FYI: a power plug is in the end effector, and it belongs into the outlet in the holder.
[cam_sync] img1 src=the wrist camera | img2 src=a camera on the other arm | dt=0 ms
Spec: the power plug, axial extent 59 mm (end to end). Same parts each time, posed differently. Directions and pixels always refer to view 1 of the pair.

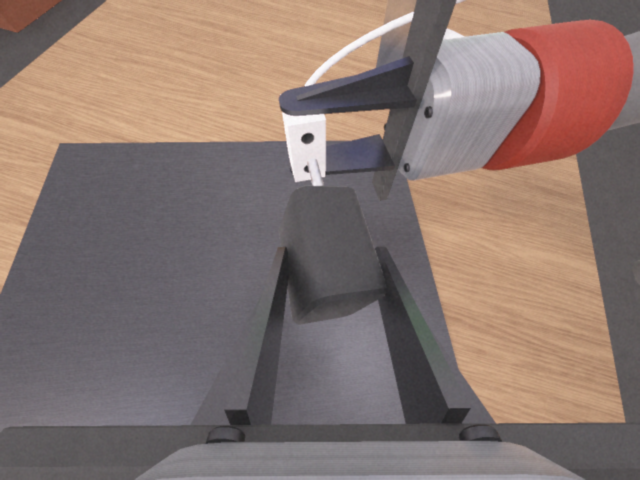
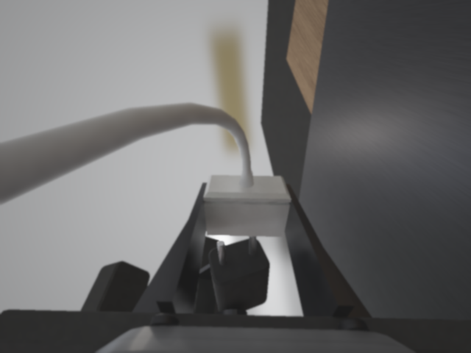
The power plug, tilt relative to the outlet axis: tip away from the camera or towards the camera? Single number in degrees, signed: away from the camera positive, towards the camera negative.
-3
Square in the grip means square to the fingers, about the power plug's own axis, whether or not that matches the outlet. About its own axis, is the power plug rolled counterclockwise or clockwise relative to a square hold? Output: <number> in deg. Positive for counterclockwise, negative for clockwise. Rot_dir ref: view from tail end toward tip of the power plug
-18
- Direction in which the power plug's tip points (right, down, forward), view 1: [-0.20, -0.87, 0.44]

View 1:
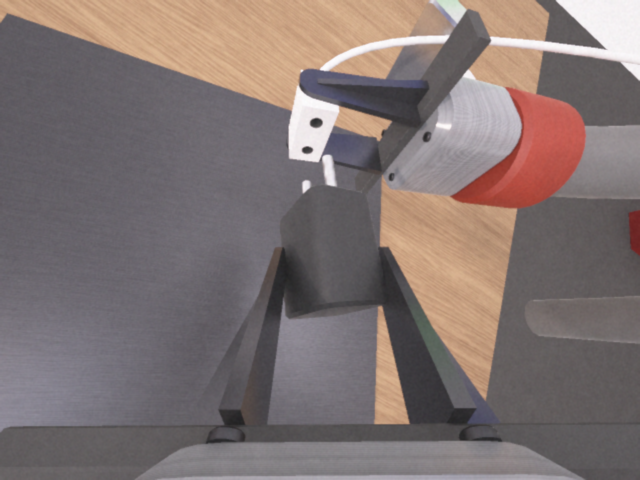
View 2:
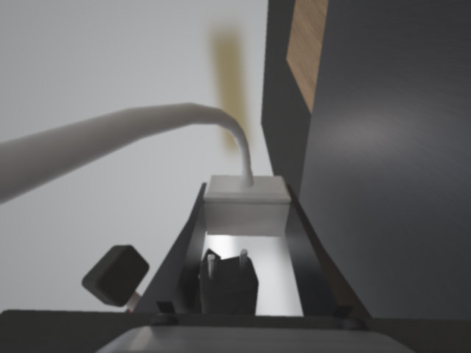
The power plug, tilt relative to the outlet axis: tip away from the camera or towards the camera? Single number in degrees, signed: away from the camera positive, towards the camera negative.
-1
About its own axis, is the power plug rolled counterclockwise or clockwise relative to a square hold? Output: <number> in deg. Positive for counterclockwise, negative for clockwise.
-29
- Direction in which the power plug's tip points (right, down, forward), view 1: [-0.11, -0.92, 0.37]

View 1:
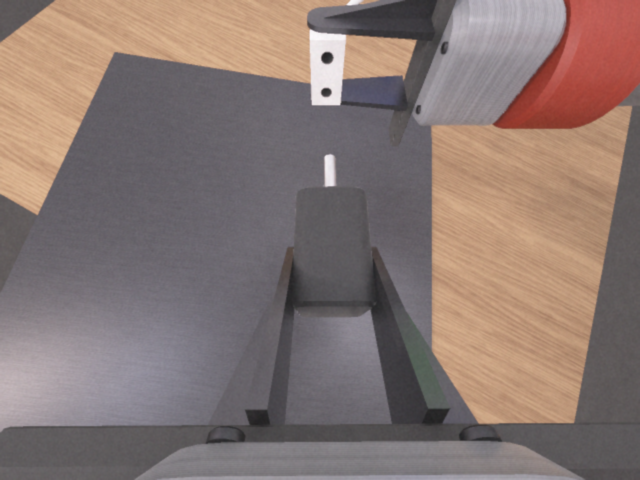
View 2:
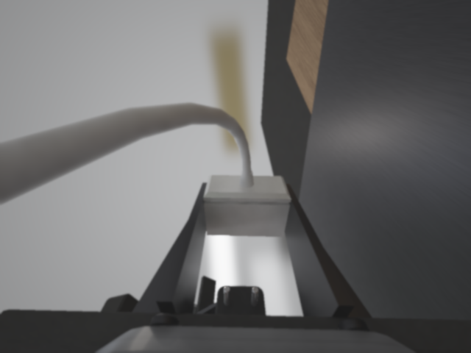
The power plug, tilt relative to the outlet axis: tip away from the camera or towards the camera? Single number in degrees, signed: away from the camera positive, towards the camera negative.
0
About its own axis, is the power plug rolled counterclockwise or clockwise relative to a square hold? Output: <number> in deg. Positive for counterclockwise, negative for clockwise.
0
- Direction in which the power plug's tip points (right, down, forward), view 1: [-0.01, -0.92, 0.40]

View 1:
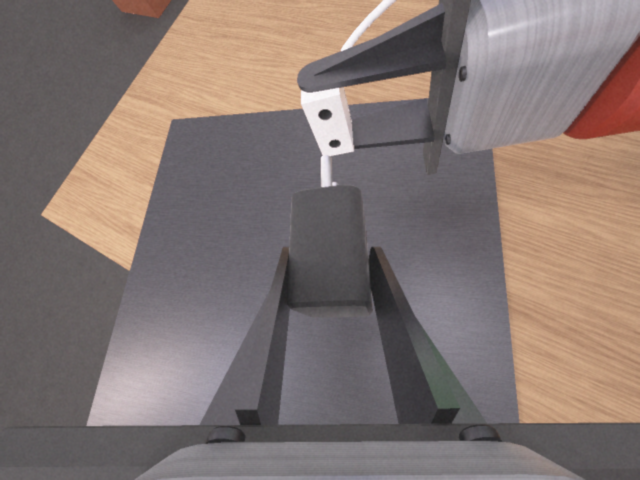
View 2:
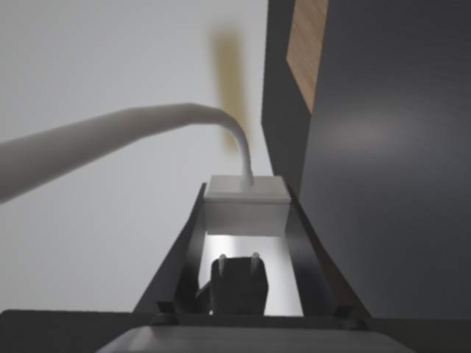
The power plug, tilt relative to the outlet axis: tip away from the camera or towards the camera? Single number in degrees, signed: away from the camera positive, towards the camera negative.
0
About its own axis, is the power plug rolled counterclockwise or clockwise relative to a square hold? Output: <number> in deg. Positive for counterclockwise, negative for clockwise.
12
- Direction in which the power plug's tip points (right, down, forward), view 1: [-0.01, -0.92, 0.40]

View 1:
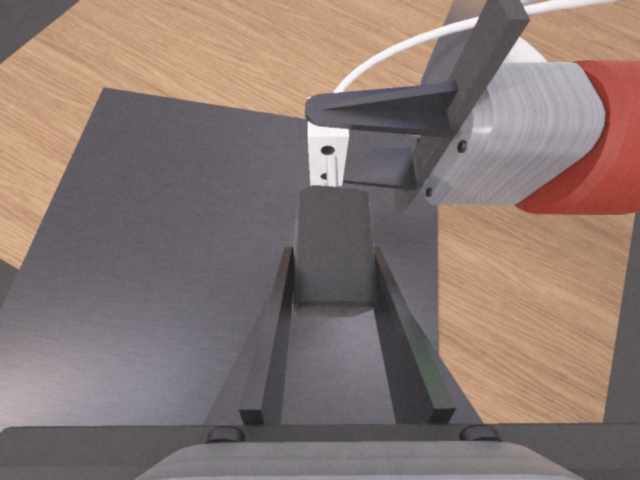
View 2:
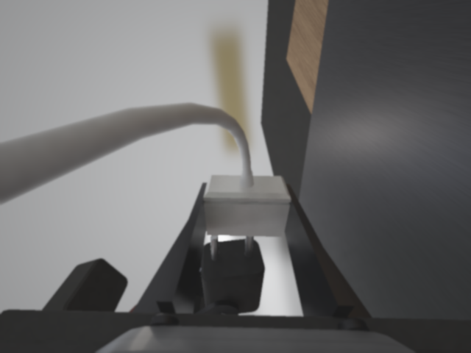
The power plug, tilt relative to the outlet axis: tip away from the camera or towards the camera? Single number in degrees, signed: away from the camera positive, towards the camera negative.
0
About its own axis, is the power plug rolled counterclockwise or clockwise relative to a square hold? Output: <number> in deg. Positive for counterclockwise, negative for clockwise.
-8
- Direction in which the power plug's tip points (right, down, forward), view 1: [-0.01, -0.92, 0.40]

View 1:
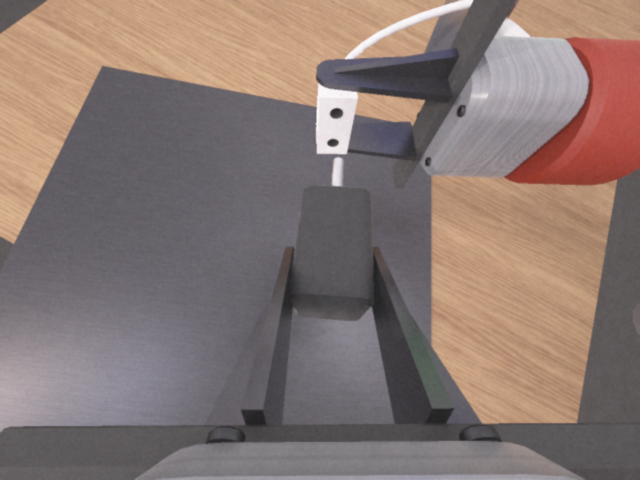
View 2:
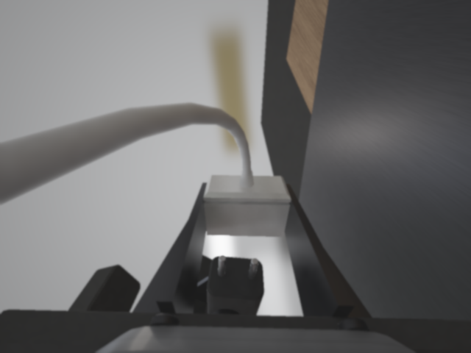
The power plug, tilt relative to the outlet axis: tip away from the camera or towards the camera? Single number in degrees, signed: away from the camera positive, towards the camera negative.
4
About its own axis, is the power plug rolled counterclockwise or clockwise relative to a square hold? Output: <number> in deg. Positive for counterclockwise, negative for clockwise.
0
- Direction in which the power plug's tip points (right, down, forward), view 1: [0.07, -0.89, 0.45]
